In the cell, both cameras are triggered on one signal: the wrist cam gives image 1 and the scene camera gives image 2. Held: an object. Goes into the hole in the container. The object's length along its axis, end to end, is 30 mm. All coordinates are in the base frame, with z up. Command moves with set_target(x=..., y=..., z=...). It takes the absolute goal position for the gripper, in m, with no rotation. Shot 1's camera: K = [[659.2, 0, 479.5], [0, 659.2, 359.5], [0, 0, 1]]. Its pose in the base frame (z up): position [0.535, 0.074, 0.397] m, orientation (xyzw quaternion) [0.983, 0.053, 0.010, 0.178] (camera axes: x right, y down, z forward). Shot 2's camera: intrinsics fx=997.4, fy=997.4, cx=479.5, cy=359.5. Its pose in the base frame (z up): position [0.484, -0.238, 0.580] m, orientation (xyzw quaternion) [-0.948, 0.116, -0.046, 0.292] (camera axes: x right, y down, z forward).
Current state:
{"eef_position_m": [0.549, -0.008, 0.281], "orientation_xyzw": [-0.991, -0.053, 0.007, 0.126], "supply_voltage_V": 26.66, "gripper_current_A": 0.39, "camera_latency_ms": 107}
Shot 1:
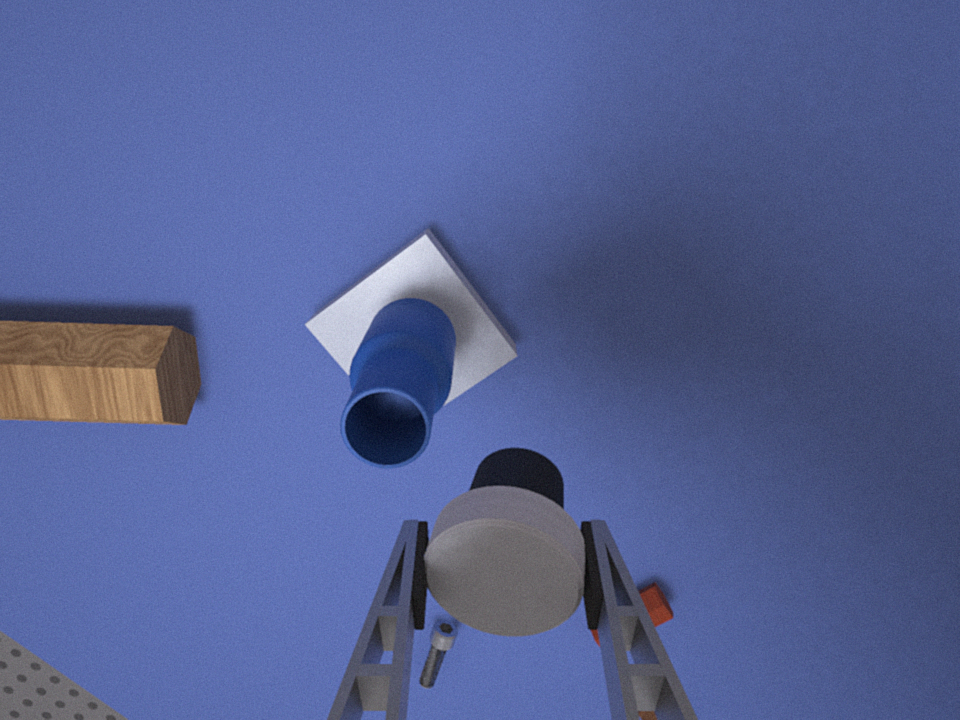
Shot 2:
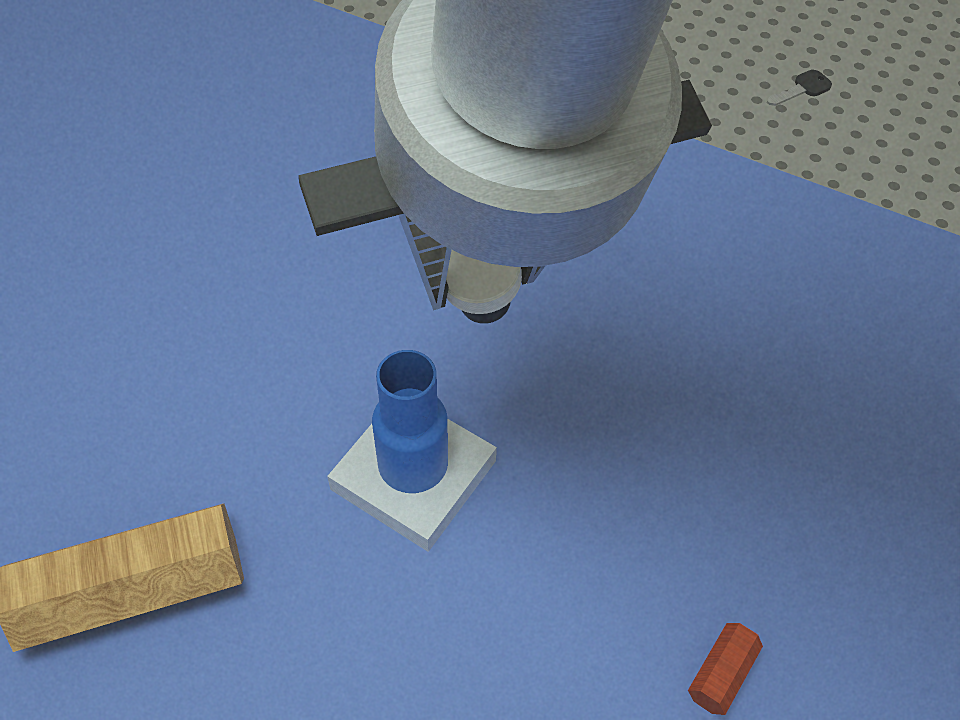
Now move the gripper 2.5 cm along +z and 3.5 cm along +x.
set_target(x=0.584, y=-0.008, z=0.306)
